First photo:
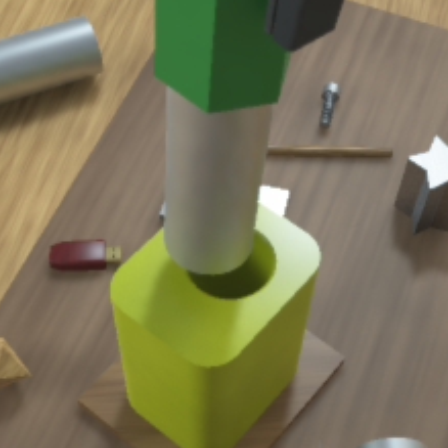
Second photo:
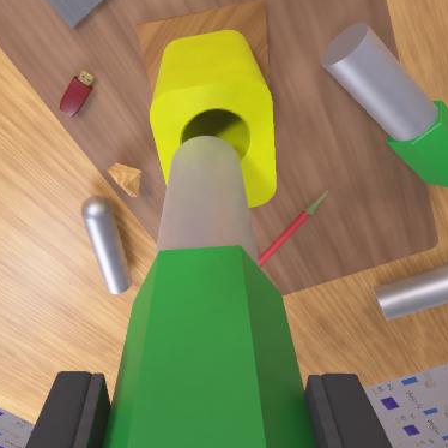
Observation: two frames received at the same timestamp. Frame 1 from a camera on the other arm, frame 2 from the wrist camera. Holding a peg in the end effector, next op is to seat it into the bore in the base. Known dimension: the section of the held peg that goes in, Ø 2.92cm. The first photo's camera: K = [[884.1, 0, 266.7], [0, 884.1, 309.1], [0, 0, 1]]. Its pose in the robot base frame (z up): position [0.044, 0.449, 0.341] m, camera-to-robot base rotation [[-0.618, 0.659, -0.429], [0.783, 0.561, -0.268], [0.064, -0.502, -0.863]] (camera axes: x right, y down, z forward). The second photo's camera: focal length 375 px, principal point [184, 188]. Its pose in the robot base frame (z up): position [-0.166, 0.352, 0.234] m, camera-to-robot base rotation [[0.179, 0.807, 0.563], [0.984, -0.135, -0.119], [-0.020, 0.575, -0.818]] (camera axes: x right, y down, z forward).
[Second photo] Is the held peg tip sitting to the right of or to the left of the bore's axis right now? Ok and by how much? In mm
5 mm left

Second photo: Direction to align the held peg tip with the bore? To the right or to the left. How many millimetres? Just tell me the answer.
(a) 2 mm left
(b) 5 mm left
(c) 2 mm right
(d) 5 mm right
d

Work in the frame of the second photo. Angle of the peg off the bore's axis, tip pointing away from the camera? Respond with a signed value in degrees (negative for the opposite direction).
5

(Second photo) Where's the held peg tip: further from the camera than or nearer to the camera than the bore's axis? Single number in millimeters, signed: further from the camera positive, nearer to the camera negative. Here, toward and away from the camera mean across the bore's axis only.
5

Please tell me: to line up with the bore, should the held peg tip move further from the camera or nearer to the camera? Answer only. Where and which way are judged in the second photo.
Nearer

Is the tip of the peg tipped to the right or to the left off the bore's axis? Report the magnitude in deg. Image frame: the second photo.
1° right

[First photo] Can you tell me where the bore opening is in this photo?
[229, 260]

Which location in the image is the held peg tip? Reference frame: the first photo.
[208, 239]

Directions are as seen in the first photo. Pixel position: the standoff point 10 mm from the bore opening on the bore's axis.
[230, 243]

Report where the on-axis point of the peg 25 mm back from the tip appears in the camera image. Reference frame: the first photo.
[213, 187]

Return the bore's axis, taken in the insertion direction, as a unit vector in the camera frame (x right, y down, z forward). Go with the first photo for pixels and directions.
[-0.06, 0.50, 0.86]

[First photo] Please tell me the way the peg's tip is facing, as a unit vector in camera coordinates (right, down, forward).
[-0.11, 0.57, 0.82]

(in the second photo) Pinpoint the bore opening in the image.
[216, 142]

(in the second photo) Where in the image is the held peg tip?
[205, 168]

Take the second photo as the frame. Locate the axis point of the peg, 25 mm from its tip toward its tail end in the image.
[205, 200]

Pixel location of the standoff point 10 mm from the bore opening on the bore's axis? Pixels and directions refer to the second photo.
[217, 154]

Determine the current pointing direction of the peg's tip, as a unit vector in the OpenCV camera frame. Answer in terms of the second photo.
[0.05, -0.50, 0.86]

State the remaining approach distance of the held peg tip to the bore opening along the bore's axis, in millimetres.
12 mm

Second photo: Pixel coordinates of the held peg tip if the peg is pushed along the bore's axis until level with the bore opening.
[204, 153]

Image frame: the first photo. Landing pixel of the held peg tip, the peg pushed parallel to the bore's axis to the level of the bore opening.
[208, 259]

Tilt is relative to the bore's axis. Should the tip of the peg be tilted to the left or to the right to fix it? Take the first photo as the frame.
The tip should be tilted to the right.

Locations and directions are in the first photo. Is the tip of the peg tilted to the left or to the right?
The tip is tilted to the left.
